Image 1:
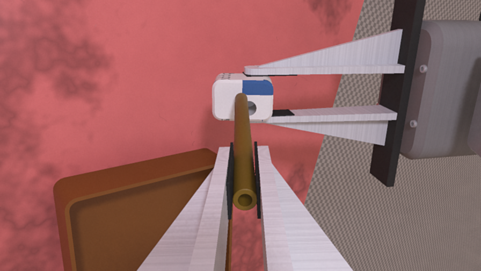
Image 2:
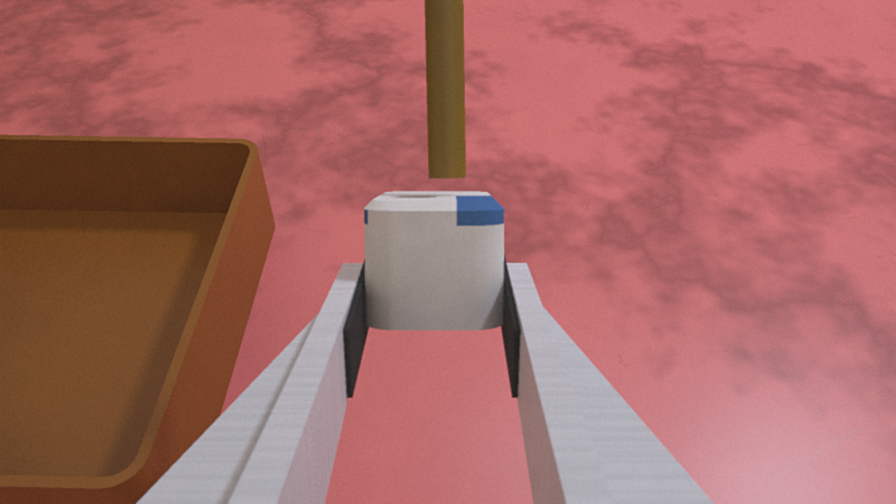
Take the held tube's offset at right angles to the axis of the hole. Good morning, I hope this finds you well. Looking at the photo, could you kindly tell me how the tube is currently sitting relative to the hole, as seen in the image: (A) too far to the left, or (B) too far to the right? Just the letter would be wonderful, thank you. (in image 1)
A
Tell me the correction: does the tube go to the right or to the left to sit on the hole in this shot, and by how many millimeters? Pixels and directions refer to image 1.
To the right, 4.3 millimeters
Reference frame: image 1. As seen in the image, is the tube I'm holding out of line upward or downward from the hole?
upward
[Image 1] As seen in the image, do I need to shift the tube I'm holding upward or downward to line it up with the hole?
downward
